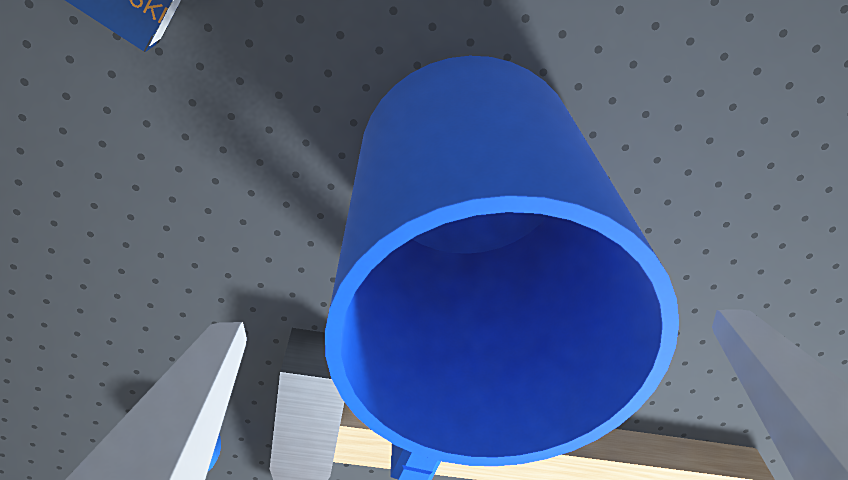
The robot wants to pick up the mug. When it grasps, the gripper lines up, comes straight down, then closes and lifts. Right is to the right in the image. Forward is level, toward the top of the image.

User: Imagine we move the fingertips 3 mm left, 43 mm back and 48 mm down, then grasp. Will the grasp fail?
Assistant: No.
